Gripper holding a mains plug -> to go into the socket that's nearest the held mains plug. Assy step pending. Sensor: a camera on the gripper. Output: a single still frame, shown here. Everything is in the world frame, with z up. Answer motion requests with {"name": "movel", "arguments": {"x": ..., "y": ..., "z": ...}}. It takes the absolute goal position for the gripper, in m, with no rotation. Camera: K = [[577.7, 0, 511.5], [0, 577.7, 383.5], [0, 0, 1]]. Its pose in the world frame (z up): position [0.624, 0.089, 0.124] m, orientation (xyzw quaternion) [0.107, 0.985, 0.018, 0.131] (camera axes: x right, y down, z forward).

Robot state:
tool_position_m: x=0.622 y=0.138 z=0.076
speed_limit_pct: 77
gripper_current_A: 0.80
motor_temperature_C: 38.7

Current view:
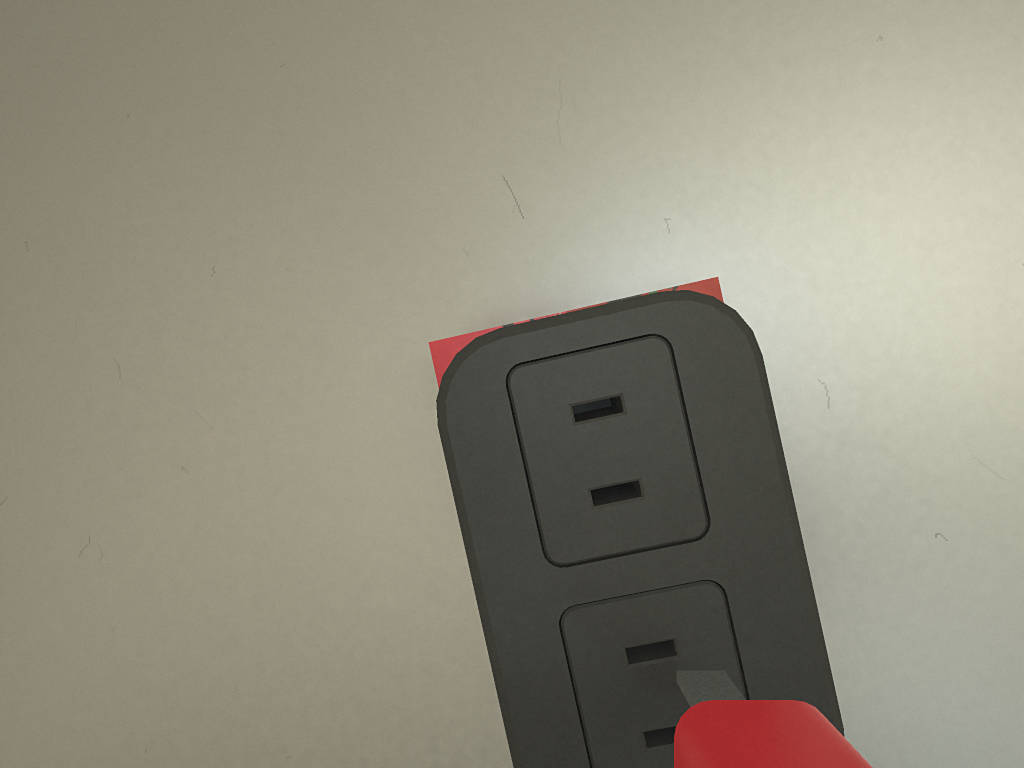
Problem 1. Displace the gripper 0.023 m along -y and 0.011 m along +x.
{"name": "movel", "arguments": {"x": 0.633, "y": 0.115, "z": 0.076}}

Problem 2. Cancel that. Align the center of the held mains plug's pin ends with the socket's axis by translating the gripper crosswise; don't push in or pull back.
{"name": "movel", "arguments": {"x": 0.626, "y": 0.138, "z": 0.077}}
